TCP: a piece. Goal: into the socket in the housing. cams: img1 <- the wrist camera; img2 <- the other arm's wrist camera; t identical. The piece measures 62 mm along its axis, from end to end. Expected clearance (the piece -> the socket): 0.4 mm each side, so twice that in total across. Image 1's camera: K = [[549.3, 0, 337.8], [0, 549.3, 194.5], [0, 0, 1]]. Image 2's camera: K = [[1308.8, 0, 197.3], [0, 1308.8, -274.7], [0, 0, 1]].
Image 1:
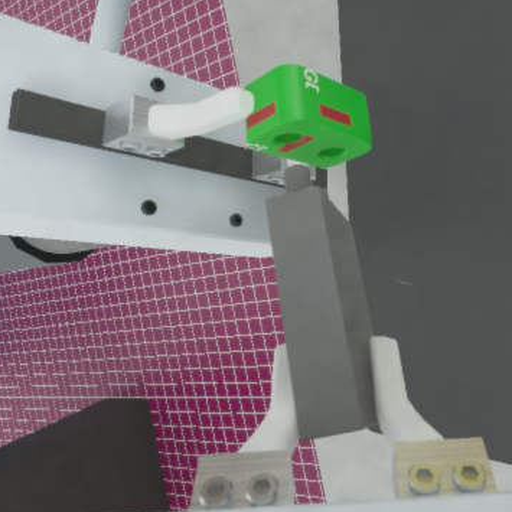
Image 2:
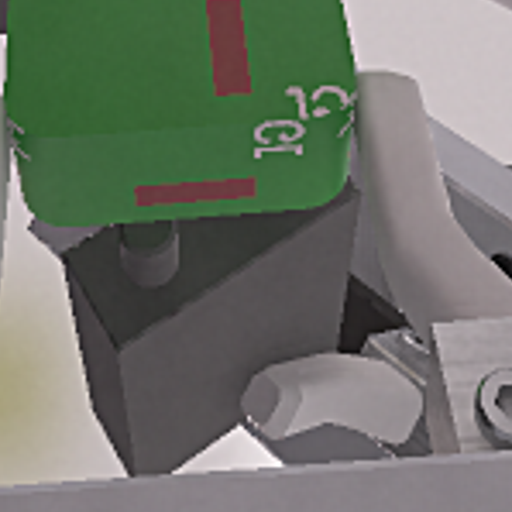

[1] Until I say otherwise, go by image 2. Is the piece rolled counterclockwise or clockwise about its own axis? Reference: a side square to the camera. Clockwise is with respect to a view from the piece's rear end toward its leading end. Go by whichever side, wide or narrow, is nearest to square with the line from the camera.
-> clockwise
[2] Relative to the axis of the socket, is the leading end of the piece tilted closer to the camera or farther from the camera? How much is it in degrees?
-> 6° closer
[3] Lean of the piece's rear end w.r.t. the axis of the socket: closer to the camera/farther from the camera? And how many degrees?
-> 6° farther
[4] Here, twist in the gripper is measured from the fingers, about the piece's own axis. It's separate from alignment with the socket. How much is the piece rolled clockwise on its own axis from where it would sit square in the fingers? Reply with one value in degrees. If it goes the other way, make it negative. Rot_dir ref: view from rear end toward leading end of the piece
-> -14
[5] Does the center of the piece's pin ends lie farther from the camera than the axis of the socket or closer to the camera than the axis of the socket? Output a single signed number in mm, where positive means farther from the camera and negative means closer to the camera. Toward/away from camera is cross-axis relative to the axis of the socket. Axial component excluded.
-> 0.1
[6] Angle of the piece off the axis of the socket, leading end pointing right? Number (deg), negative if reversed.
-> 0
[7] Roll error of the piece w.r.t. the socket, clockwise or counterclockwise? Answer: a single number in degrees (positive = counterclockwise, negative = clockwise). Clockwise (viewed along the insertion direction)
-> -28
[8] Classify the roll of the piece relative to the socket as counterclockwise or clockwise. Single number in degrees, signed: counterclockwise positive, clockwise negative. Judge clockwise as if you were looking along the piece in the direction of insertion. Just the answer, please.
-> -28
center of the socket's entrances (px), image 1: [311, 147]
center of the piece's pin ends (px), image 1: [306, 180]
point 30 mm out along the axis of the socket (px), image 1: [322, 253]
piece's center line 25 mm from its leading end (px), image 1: [322, 270]
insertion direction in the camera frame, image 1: [-0.11, -0.95, 0.30]
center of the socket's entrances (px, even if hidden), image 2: [181, 133]
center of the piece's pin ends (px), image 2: [212, 184]
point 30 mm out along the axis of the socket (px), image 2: [188, 276]
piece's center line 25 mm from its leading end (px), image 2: [214, 277]
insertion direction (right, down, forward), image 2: [-0.02, -0.78, -0.63]
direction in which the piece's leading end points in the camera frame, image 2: [-0.01, -0.71, -0.70]
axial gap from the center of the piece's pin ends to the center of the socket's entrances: 10.3 mm
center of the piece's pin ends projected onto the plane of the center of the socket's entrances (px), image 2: [211, 131]
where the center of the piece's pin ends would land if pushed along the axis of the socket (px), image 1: [303, 144]
